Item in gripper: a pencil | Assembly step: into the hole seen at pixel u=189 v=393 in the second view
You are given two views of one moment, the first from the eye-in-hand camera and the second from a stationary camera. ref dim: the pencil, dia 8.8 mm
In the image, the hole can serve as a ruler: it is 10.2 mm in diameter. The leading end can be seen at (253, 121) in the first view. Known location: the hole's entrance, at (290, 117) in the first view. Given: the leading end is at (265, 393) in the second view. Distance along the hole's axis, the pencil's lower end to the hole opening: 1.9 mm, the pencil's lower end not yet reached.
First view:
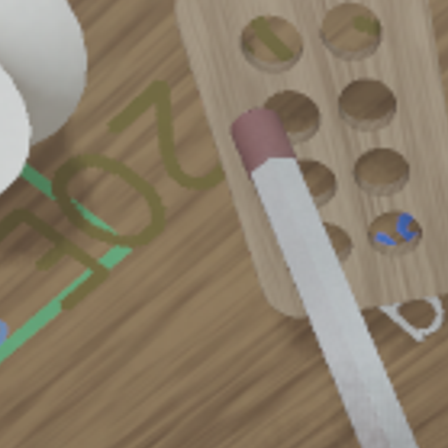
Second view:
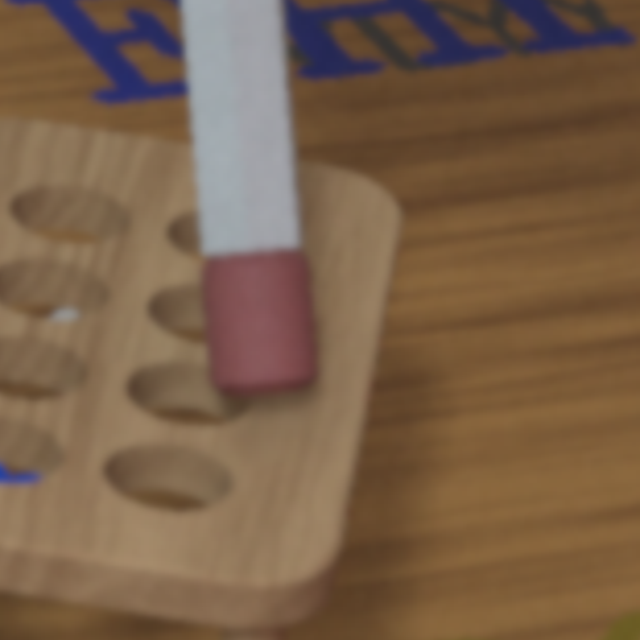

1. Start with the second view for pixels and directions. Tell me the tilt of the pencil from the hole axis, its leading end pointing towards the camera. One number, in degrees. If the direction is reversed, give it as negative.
28
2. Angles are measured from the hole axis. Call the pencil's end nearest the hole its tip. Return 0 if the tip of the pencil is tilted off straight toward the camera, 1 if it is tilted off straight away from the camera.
0
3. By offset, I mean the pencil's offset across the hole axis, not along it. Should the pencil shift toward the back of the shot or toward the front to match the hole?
Toward the back
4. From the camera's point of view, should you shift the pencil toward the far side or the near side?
The far side
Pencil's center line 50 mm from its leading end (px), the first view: (355, 366)
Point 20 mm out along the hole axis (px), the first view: (288, 174)
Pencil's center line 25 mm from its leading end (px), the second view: (239, 79)
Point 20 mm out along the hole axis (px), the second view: (219, 173)
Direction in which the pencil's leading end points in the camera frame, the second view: [0.09, 0.99, 0.06]
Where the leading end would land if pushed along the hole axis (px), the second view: (262, 413)
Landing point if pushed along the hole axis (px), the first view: (254, 117)
